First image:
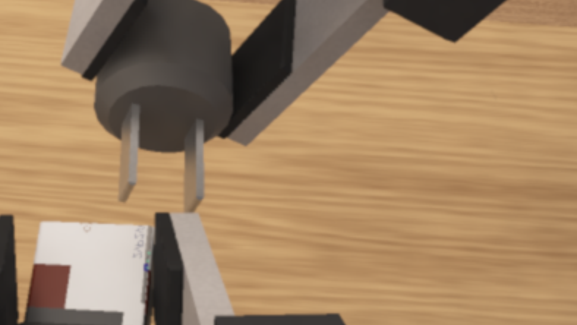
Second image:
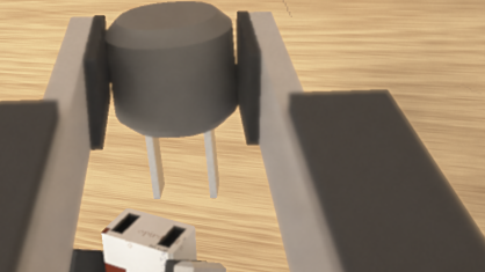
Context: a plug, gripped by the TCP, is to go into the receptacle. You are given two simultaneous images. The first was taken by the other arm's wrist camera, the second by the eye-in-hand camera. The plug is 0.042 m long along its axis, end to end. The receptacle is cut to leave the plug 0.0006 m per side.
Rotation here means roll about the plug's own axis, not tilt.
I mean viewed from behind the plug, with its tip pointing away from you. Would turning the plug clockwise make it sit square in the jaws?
no
